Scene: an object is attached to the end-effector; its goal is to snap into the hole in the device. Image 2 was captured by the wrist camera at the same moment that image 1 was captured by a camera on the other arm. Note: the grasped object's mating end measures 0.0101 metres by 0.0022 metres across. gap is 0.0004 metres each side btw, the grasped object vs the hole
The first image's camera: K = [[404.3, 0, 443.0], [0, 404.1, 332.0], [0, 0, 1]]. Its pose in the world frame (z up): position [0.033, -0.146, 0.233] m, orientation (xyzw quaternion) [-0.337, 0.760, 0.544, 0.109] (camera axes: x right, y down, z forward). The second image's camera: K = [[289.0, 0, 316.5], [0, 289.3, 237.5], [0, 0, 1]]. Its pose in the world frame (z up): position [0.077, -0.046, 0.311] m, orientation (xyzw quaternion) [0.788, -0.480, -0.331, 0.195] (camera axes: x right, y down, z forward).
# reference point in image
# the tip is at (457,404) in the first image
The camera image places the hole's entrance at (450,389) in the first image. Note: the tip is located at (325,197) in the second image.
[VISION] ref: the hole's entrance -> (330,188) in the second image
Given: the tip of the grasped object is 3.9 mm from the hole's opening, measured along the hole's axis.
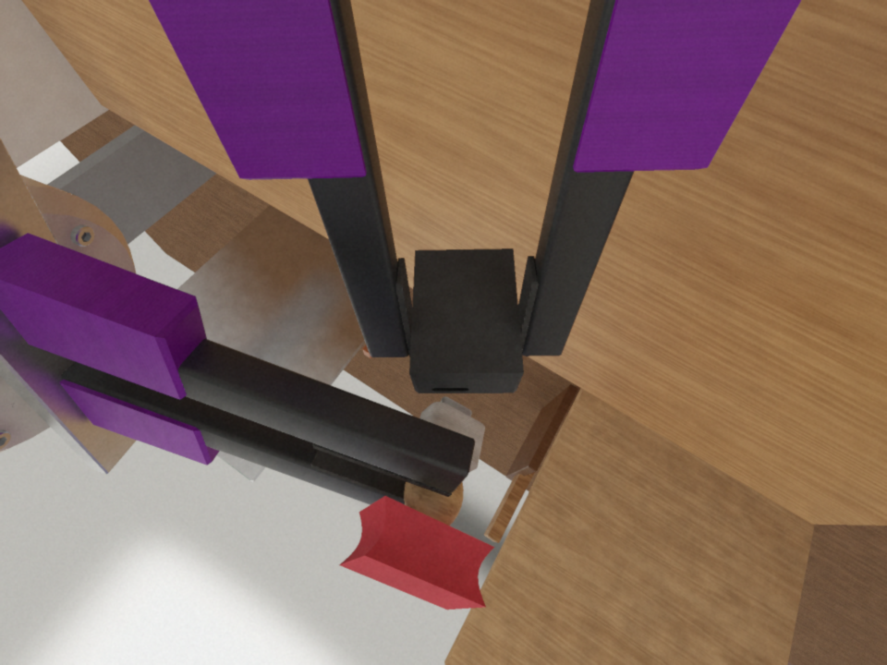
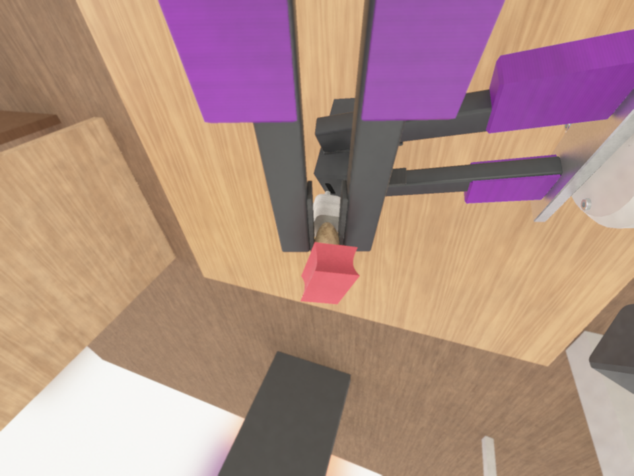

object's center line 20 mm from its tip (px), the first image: (440,469)
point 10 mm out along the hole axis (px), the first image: (450,424)
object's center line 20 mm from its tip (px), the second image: (326,232)
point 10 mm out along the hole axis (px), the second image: (325,208)
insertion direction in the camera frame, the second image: [0.24, -0.94, 0.26]
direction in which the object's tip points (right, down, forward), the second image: [0.00, -0.83, 0.56]
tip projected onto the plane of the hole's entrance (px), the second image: (327,190)
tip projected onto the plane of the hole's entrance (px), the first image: (457,391)

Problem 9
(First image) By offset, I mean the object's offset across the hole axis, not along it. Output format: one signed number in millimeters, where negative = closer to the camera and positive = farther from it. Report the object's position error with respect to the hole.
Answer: 2

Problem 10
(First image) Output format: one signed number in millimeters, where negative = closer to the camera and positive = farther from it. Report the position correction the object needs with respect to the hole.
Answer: -2

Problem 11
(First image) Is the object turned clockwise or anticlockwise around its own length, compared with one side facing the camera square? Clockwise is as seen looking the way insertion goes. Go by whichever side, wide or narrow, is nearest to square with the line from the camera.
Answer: clockwise

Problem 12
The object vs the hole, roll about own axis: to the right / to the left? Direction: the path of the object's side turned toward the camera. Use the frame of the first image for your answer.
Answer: right

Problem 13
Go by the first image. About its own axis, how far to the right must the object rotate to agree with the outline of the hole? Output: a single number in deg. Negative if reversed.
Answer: -30

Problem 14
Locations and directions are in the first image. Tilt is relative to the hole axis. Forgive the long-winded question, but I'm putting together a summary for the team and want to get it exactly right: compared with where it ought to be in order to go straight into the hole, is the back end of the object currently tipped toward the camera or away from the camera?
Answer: Toward

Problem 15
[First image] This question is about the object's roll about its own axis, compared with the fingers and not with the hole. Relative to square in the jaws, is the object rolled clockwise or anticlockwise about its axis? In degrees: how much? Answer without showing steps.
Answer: clockwise, 14 degrees

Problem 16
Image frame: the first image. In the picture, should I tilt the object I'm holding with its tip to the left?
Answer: Yes

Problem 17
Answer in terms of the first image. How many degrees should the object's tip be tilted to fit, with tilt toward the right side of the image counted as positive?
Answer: -13°

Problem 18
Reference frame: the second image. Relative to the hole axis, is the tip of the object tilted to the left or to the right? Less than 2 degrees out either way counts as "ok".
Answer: left

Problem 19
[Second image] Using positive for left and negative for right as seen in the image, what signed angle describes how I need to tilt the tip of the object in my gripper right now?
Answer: -12°
